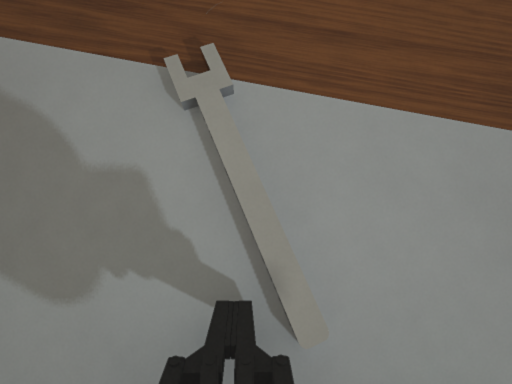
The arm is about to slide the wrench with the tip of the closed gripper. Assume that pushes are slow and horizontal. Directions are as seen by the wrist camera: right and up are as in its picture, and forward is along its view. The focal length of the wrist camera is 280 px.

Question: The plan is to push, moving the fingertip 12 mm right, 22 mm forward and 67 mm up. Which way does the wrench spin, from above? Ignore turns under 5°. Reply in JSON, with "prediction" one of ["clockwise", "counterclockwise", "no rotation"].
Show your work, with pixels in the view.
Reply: The push goes from (234, 307) to (255, 191).
In the view, it goes mostly up.
The center of mass is at (237, 163).
The push's line passes right of the center of mass.
Pushing up, right of the center of mass, turns it counterclockwise.
Answer: {"prediction": "counterclockwise"}
